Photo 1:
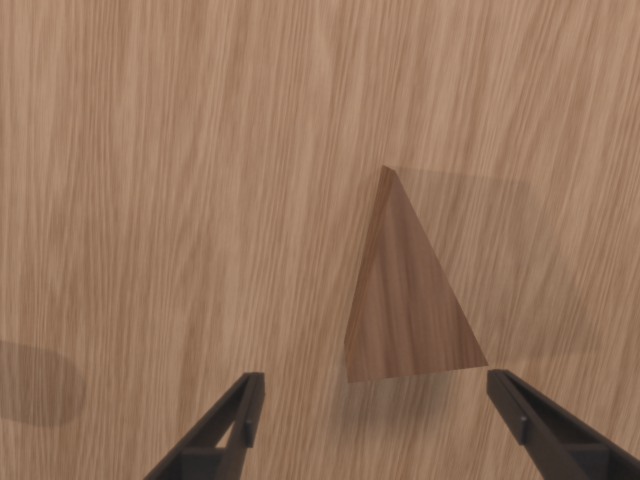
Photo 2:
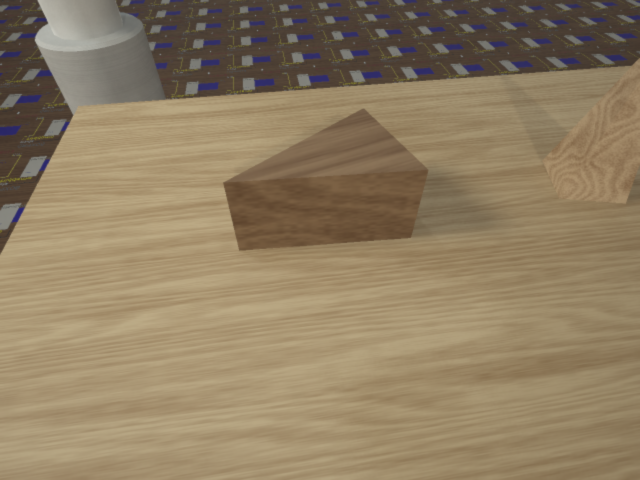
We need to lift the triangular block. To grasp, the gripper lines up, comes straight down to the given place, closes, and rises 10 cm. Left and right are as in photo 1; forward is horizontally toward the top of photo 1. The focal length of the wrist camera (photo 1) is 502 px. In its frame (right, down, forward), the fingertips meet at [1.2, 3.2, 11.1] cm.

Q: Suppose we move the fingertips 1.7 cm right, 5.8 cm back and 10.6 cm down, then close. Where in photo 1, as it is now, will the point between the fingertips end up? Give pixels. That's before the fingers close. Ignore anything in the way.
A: [387, 388]

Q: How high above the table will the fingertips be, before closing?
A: 2.6 cm

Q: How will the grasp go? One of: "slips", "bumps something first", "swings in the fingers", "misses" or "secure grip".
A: misses
